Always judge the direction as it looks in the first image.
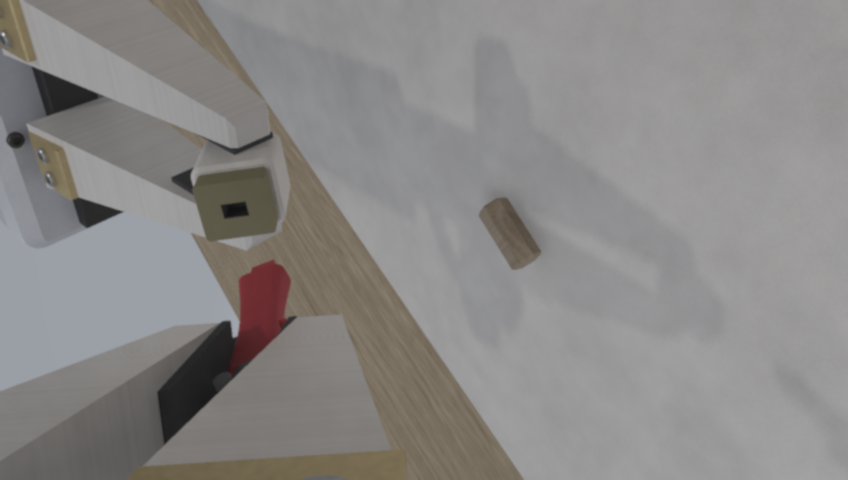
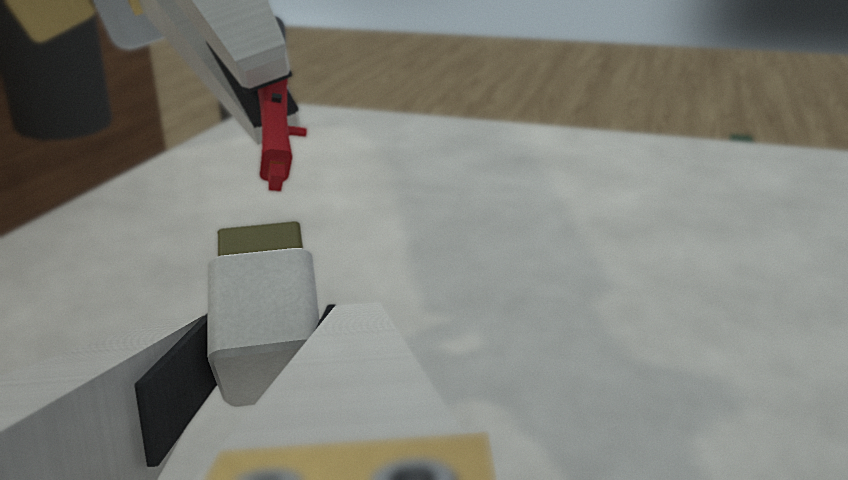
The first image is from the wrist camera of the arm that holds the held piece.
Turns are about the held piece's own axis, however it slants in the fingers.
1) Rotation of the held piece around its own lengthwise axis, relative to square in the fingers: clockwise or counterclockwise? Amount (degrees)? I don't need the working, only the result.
16 degrees counterclockwise
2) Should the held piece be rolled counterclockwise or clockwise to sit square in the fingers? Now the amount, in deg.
16 degrees clockwise
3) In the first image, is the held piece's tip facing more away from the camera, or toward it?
Away
